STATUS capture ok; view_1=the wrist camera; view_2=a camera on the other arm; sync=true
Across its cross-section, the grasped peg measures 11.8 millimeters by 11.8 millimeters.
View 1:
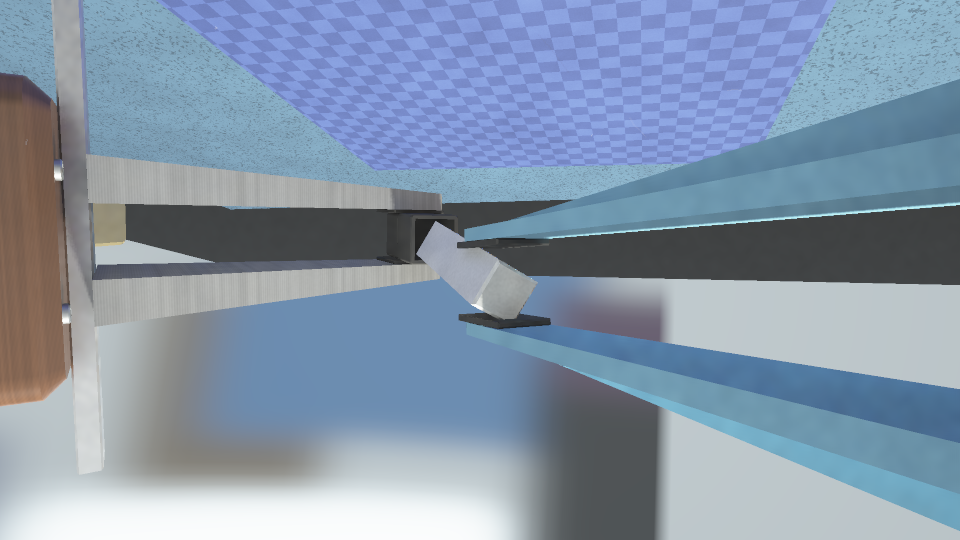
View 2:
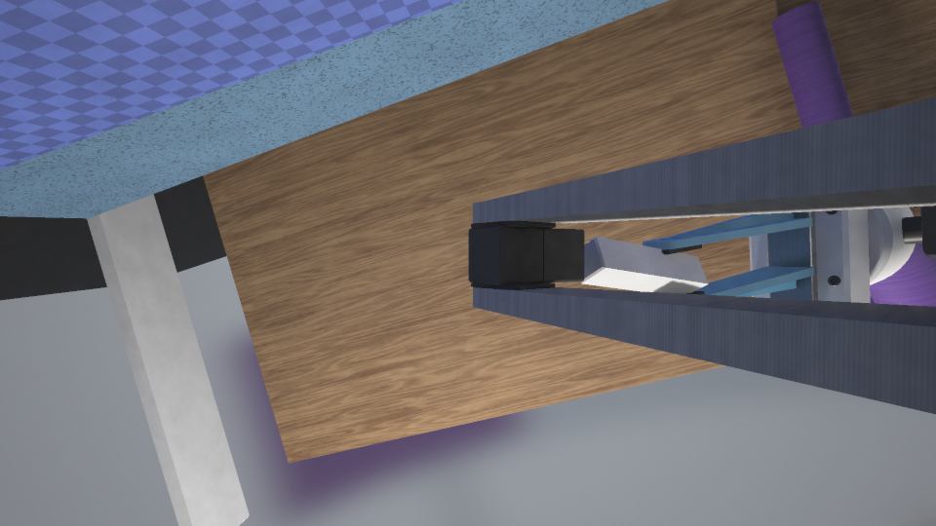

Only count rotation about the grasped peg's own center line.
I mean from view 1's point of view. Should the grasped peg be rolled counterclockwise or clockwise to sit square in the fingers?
Counterclockwise
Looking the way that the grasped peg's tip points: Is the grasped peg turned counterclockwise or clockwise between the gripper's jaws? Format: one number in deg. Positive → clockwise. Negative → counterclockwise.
29
